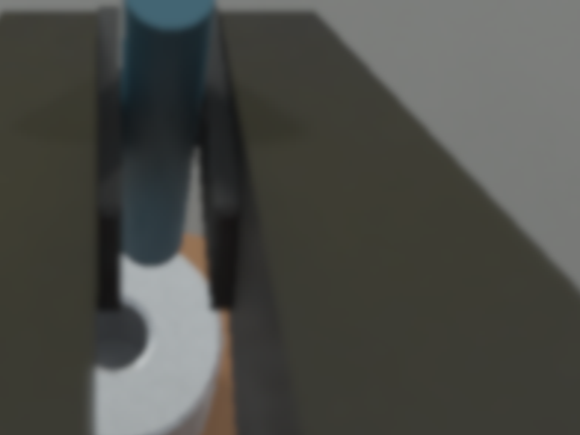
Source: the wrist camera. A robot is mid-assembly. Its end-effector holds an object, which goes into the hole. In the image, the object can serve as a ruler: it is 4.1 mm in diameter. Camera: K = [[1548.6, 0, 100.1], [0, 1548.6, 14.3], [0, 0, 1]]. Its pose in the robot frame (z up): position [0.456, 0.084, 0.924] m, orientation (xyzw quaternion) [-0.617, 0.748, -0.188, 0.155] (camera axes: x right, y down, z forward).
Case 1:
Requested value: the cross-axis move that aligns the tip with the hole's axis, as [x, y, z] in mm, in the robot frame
[0.4, 2.1, 0.0]
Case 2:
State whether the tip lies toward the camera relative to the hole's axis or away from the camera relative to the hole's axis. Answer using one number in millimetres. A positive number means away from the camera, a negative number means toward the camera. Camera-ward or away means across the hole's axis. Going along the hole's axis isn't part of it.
0.1
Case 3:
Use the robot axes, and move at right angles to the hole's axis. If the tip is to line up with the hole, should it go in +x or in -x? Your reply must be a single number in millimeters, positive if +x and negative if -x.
0.4
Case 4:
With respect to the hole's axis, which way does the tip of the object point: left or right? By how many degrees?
0°
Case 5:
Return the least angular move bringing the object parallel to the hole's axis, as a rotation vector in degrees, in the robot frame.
[0, 0, 0]
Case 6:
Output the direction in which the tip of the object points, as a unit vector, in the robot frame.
[0.00, 0.00, -1.00]
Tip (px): (150, 236)
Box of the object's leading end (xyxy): [117, 205, 183, 267]
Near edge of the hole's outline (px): (111, 369)
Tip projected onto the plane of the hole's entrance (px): (142, 333)
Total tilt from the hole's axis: 0°
